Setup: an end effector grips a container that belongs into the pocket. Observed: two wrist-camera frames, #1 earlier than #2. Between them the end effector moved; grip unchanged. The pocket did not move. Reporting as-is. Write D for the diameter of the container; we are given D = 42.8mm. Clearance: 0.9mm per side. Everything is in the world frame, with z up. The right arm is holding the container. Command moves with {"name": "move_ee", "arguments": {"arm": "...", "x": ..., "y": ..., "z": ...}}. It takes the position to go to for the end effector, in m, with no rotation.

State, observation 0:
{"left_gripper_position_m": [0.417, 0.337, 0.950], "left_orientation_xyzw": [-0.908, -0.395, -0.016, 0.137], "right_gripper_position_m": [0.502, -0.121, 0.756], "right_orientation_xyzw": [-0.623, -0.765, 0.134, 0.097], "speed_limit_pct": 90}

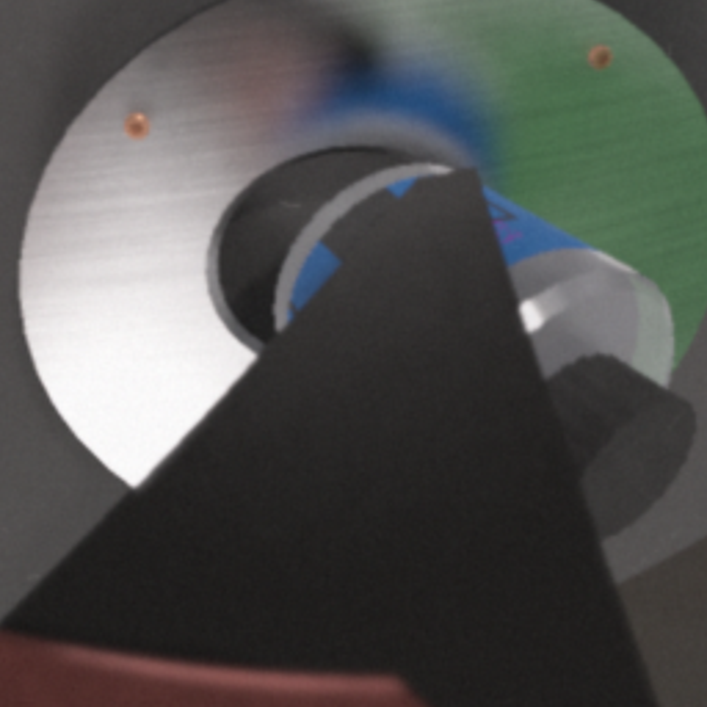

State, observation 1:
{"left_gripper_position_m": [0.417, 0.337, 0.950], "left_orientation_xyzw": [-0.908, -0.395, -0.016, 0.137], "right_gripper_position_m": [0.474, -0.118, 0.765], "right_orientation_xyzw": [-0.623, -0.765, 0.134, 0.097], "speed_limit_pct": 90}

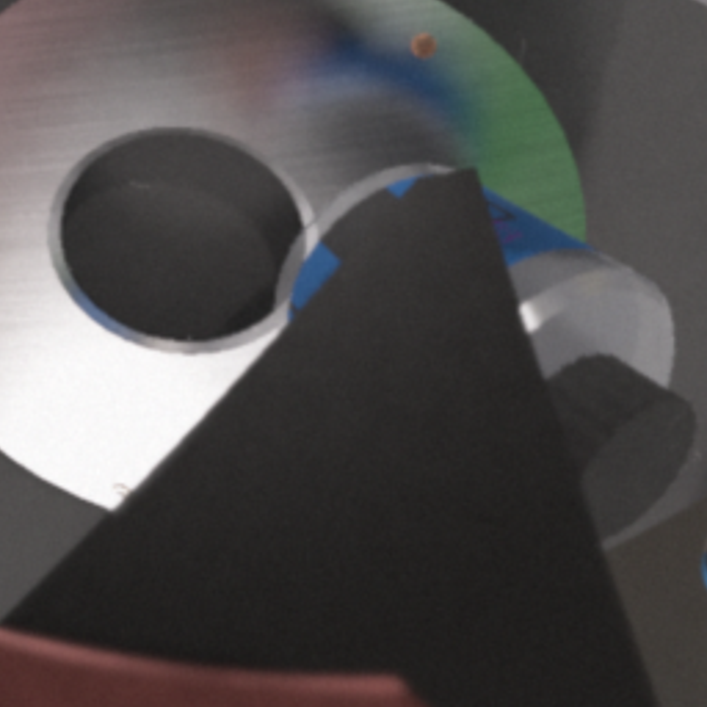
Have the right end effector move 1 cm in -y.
{"name": "move_ee", "arguments": {"arm": "right", "x": 0.474, "y": -0.128, "z": 0.765}}
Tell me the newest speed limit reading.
90%
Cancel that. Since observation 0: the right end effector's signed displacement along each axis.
[-0.028, 0.003, 0.009]
